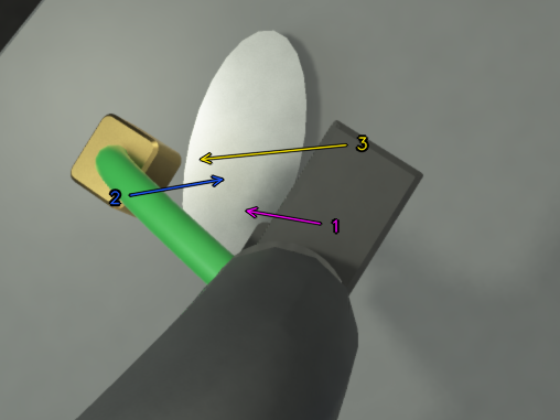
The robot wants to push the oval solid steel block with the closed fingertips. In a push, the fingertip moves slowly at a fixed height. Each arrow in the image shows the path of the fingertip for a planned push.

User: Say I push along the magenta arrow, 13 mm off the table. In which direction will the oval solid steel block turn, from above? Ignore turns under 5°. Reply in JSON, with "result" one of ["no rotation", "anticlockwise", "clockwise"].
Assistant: {"result": "clockwise"}

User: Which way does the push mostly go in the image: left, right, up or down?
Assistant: left
